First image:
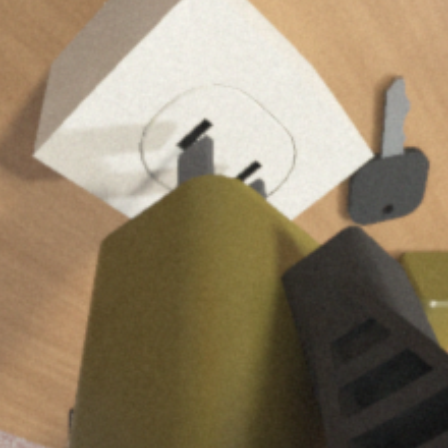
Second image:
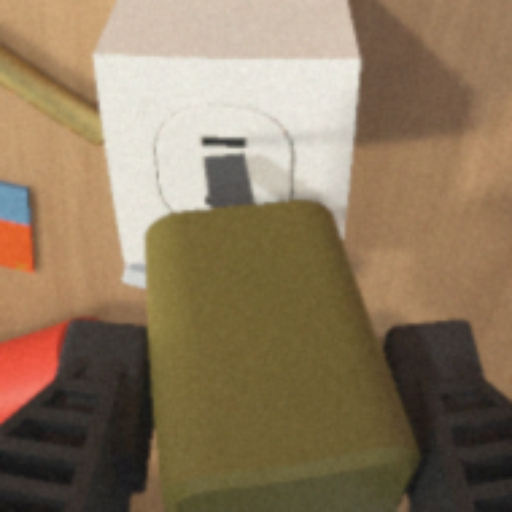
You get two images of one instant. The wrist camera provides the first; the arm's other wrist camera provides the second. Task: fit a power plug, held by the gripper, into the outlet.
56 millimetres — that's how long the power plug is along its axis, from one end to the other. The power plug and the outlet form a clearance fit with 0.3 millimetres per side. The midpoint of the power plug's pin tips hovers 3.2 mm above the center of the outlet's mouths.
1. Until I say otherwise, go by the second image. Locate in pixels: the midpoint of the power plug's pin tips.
(224, 185)

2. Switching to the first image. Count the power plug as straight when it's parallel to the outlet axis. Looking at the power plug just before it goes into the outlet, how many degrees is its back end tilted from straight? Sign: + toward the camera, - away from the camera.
-3°

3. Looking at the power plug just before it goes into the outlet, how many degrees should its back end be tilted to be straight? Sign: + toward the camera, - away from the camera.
+3°

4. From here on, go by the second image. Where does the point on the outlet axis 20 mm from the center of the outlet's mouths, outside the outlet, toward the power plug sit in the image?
(217, 263)

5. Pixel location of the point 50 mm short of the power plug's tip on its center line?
(282, 478)

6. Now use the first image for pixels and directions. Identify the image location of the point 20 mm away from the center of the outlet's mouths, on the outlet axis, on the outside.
(245, 239)

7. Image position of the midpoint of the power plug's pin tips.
(222, 167)

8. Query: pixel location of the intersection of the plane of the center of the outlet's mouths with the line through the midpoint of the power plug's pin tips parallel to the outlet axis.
(219, 155)

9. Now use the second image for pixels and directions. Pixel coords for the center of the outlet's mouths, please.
(224, 172)

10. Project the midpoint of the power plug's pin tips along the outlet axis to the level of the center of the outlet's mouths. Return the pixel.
(225, 173)

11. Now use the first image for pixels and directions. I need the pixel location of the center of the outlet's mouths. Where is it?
(220, 155)

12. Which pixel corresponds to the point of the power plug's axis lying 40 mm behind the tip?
(229, 403)

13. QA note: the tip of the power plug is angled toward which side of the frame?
Right

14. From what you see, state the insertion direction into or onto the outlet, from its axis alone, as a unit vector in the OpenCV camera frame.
[-0.06, -0.62, 0.78]
